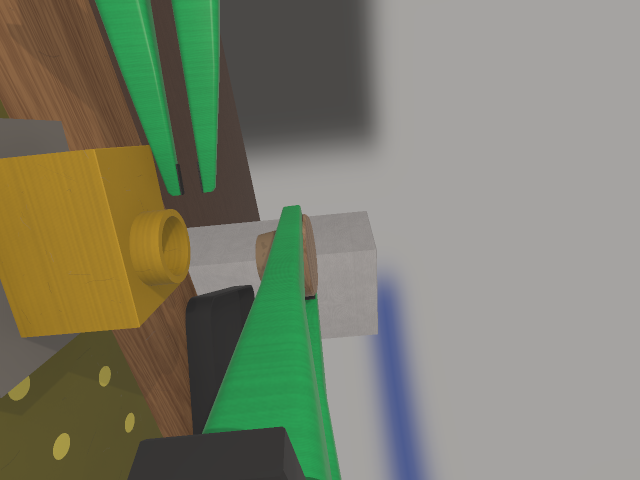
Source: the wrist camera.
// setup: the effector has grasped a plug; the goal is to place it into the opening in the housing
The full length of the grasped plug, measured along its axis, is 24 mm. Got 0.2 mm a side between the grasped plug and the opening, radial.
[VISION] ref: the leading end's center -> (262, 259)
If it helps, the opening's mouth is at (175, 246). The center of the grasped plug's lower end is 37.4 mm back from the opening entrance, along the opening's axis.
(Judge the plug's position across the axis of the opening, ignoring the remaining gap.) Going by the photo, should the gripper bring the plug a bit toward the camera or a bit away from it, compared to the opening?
A bit toward the camera, 7.4 mm.
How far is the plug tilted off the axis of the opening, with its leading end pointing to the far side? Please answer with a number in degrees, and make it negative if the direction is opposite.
3
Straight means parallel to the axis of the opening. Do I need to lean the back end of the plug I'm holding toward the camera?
No.
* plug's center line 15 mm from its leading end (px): (294, 256)
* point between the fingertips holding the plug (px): (301, 248)
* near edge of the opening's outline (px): (162, 246)
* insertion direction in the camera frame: [-1.00, 0.09, 0.03]
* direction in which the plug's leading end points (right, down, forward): [-0.99, 0.11, 0.09]
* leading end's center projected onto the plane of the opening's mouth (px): (184, 266)
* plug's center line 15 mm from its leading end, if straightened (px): (294, 256)
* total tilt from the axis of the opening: 4°
